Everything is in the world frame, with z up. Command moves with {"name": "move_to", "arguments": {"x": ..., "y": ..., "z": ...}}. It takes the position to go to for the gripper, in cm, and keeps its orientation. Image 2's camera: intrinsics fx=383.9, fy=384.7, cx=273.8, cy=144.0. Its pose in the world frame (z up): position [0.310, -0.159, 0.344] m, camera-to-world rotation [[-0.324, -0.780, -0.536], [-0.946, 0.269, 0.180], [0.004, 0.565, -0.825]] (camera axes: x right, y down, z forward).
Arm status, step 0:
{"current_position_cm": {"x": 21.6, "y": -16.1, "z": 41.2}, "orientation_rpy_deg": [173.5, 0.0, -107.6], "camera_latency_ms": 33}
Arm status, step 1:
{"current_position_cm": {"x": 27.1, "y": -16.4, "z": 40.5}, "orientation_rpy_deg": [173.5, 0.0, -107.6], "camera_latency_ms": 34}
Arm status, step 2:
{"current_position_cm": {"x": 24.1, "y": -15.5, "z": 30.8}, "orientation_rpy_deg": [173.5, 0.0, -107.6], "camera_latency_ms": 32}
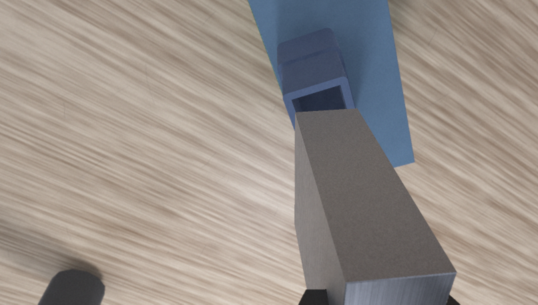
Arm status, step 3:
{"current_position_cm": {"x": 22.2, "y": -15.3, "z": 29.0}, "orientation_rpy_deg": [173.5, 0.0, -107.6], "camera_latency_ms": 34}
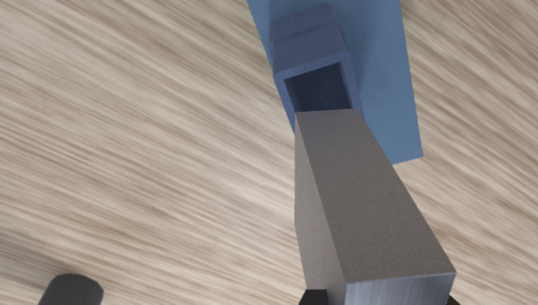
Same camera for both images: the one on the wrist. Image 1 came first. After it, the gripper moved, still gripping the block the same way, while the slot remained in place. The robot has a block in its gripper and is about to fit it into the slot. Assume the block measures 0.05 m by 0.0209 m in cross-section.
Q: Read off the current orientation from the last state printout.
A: [173.5, 0.0, -107.6]
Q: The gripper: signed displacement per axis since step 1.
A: {"x": -4.9, "y": 1.1, "z": -11.5}
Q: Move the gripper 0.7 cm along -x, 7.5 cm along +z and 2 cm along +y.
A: {"name": "move_to", "arguments": {"x": 21.5, "y": -13.3, "z": 36.5}}
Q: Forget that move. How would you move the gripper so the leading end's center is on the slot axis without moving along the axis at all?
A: {"name": "move_to", "arguments": {"x": 22.5, "y": -15.9, "z": 29.0}}
